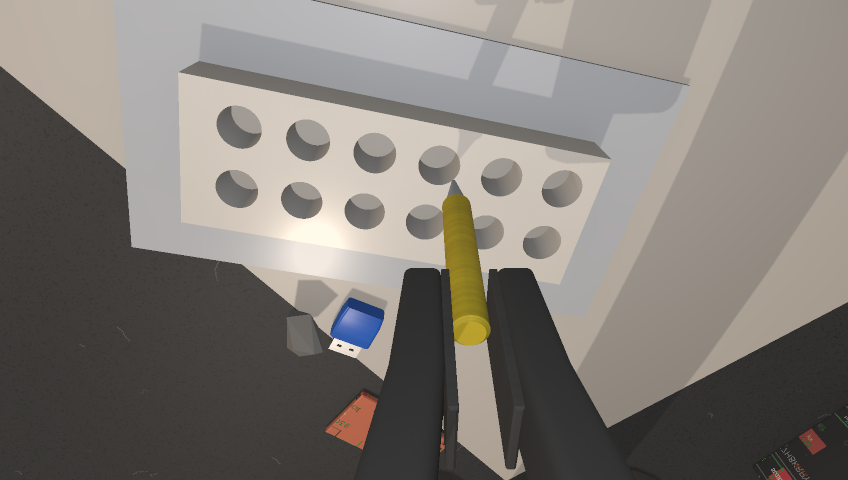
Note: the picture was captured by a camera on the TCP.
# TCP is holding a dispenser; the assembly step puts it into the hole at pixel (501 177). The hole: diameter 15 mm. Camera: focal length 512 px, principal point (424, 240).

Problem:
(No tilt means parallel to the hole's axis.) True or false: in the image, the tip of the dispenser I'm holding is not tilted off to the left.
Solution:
True
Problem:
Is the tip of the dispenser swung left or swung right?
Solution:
It's swung right.
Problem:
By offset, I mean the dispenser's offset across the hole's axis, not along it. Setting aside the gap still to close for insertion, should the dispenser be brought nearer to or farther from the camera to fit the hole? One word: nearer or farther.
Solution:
farther
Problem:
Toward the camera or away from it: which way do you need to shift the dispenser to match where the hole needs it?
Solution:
Away
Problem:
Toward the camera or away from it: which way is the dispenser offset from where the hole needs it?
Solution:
Toward
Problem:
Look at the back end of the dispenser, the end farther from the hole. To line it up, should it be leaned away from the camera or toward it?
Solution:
Toward it
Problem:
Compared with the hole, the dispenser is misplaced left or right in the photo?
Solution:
Left
